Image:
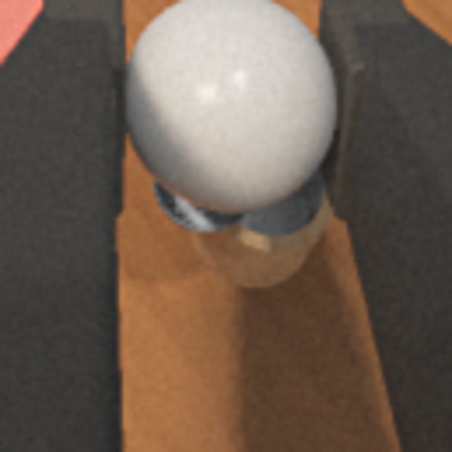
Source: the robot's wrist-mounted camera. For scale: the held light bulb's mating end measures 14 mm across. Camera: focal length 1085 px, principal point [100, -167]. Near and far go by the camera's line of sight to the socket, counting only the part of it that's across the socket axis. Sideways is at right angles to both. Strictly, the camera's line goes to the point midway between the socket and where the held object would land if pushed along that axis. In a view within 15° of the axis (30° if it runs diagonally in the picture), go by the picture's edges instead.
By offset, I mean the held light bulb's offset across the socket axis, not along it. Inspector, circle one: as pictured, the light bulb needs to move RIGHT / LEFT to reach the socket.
Right
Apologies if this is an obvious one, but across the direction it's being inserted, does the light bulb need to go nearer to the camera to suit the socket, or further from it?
further
